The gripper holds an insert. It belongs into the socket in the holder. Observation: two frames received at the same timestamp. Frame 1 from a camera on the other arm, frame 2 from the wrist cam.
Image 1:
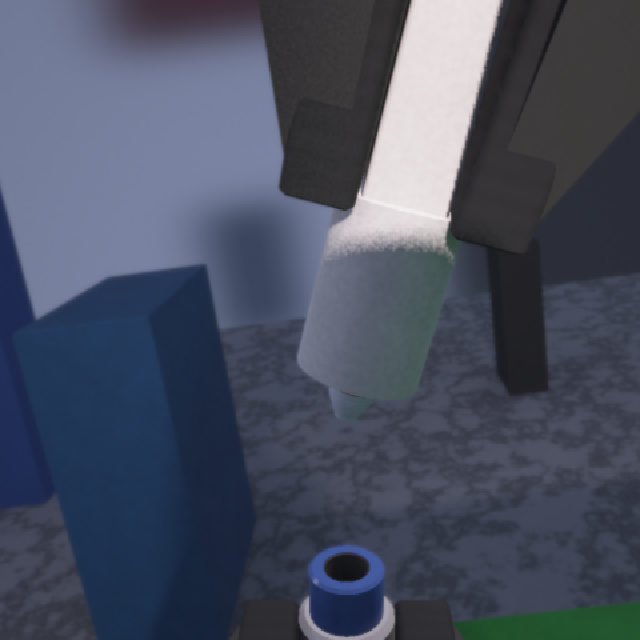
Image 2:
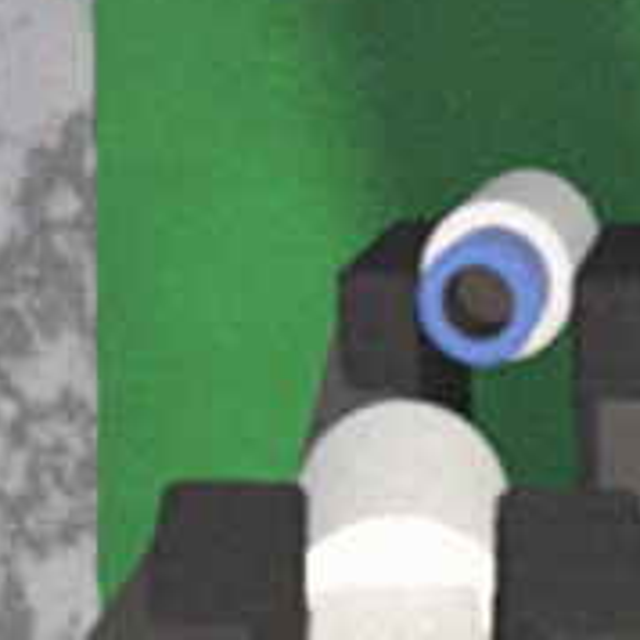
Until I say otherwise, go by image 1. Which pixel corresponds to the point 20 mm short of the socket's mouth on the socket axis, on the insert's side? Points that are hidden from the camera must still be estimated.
(346, 427)

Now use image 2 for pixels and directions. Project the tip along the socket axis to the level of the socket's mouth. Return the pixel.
(477, 375)

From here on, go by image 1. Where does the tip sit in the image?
(345, 416)

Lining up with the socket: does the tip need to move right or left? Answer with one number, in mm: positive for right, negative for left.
0.2

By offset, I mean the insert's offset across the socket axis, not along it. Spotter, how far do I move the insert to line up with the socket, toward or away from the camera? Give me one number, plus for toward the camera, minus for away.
-5.7 mm

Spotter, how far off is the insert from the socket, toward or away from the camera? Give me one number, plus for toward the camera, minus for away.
+5.7 mm

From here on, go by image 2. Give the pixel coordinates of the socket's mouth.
(477, 303)

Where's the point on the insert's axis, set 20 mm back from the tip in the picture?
(398, 610)

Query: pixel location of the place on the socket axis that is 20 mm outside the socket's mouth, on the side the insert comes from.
(417, 374)

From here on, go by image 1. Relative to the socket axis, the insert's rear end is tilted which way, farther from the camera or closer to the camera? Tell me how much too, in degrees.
closer, 1.1°

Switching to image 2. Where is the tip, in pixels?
(402, 479)

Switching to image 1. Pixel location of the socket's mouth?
(346, 566)

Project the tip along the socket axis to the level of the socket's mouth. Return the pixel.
(345, 596)

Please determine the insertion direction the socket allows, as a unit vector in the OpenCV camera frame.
[0.00, 0.97, 0.25]

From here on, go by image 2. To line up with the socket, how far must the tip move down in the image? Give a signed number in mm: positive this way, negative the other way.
-5.7

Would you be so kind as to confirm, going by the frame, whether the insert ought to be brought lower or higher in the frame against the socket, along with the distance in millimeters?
Higher, 5.7 mm
